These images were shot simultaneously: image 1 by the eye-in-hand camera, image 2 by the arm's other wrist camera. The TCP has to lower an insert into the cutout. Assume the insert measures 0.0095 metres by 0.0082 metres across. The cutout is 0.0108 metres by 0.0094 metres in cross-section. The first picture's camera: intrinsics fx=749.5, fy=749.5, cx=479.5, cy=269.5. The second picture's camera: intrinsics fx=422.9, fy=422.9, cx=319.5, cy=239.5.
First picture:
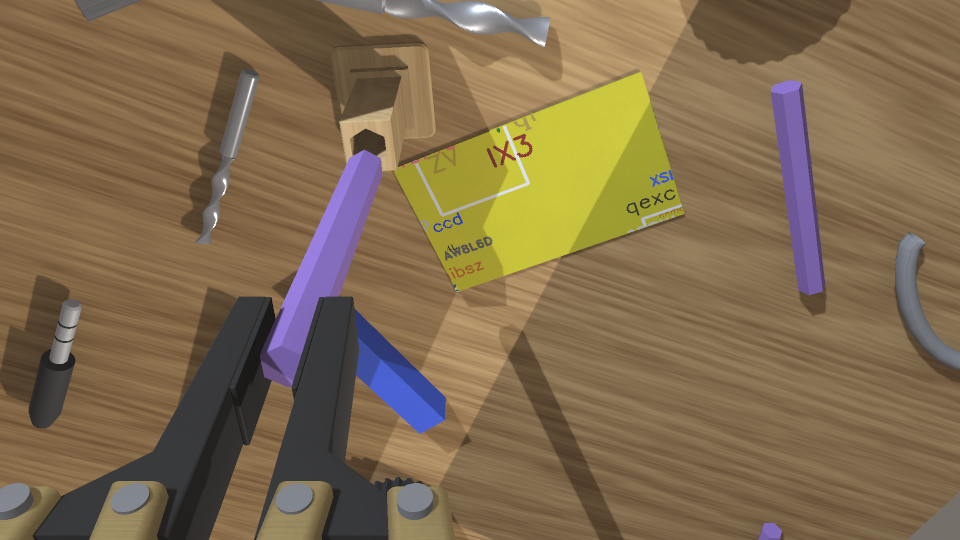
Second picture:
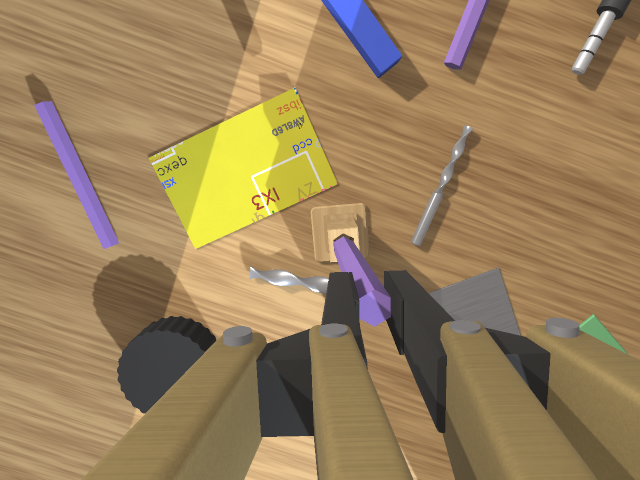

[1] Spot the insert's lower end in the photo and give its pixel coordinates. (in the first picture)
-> (366, 166)
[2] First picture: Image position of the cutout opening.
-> (368, 147)
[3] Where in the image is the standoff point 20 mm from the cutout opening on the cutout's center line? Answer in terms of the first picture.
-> (358, 180)
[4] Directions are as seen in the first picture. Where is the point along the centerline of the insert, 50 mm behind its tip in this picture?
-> (322, 273)
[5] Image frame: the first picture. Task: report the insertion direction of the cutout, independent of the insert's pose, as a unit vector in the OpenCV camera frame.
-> [0.00, -0.55, 0.84]
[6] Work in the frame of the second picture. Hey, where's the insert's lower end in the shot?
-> (343, 247)
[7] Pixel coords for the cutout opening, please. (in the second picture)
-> (344, 244)
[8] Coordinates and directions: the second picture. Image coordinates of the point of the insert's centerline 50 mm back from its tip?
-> (359, 277)
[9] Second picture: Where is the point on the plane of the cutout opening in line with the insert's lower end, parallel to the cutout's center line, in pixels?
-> (342, 242)
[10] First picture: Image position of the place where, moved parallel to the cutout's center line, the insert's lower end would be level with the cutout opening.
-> (370, 150)
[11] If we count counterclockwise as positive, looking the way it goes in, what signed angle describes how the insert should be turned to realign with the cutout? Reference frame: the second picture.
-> 3°
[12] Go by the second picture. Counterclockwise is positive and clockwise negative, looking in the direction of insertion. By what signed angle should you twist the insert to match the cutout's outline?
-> +3°
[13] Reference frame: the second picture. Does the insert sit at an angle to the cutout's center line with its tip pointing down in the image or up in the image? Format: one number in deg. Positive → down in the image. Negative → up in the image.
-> 0
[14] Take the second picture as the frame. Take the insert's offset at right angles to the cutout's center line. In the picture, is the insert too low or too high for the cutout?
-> It's too high in the picture.
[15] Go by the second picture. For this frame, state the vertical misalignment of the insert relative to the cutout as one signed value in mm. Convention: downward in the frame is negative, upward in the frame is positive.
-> +1.0 mm
